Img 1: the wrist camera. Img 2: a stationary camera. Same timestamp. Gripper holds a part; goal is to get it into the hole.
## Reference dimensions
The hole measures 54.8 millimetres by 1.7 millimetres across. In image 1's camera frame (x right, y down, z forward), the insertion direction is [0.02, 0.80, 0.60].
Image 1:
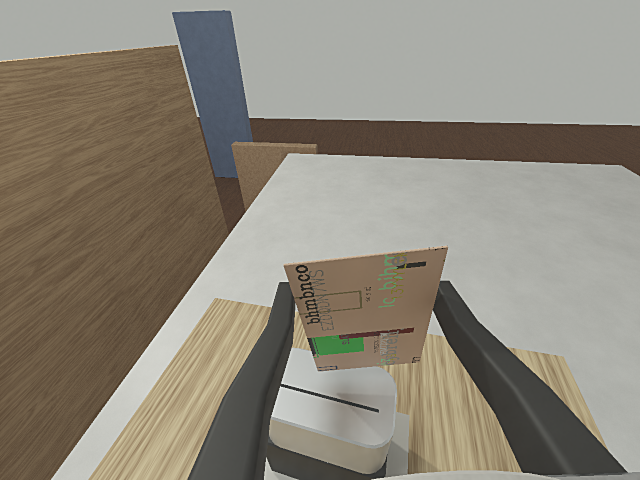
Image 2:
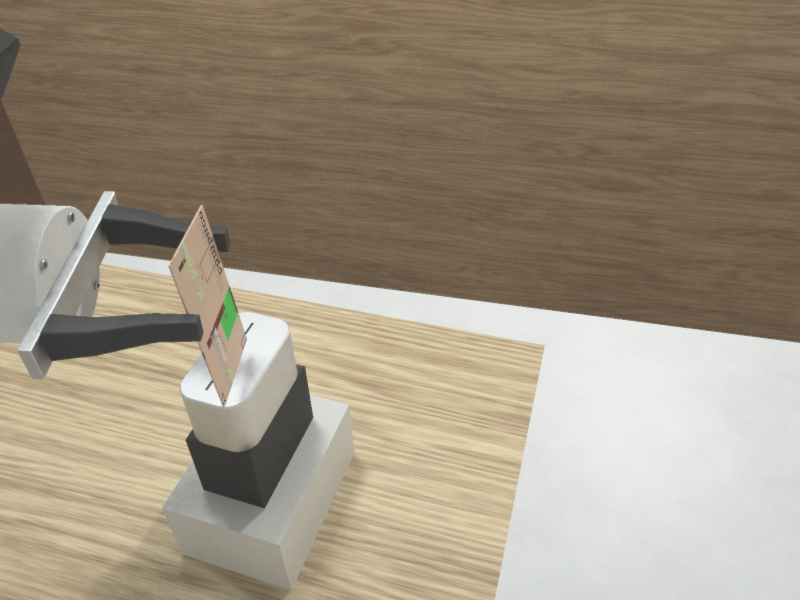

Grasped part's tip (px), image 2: (235, 371)
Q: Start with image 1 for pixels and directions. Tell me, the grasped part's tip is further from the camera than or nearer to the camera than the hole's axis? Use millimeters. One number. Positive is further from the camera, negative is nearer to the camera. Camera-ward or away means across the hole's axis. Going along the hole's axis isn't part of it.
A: 12.9
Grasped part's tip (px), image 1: (368, 366)
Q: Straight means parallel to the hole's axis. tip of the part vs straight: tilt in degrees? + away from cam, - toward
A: +7°
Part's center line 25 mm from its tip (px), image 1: (367, 344)
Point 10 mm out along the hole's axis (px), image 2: (227, 342)
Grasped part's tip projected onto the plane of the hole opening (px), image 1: (366, 377)
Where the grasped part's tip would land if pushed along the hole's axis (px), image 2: (239, 385)
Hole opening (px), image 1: (326, 397)
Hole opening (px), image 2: (230, 355)
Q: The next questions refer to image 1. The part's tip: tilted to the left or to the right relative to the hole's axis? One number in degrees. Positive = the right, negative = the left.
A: 5
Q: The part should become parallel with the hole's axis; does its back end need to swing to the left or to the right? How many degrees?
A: 5° right
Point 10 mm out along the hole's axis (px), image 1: (326, 387)
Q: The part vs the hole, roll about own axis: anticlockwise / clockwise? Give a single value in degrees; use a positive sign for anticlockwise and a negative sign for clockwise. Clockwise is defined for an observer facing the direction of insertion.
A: 17
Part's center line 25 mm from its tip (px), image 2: (222, 335)
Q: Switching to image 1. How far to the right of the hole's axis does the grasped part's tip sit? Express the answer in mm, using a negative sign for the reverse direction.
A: 21.1
